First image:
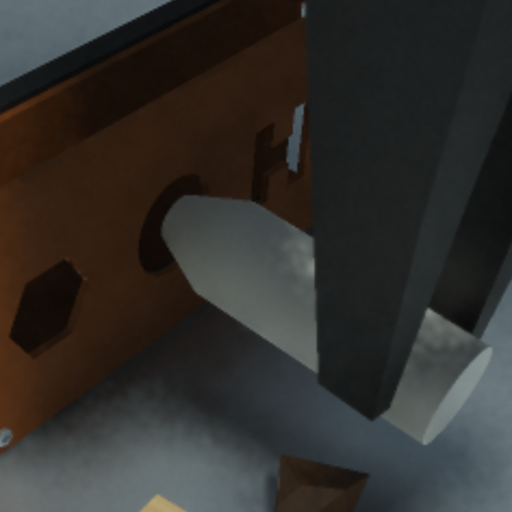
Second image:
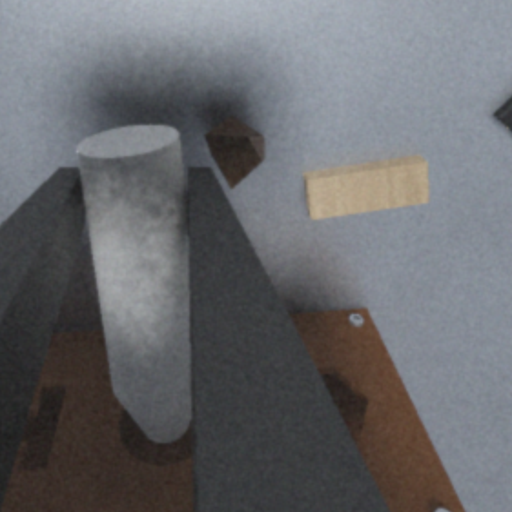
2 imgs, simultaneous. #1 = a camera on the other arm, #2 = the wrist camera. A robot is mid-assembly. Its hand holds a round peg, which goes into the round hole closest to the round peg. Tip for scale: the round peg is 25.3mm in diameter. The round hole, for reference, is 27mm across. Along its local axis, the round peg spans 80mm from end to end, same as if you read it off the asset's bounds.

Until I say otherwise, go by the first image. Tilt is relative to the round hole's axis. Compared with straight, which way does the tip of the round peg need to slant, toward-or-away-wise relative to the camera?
Away from the camera
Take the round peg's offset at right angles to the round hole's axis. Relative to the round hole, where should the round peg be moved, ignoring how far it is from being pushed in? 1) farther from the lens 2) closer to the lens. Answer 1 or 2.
1
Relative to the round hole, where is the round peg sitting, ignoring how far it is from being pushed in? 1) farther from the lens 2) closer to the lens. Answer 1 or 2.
2
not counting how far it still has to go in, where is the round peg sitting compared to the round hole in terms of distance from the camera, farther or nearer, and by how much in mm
nearer, 2 mm
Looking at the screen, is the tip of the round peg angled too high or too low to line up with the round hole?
Too high
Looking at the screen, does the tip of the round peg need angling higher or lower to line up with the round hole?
Lower
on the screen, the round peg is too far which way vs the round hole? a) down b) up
b
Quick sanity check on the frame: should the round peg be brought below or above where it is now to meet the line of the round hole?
Below
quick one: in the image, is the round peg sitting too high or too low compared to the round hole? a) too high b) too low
a
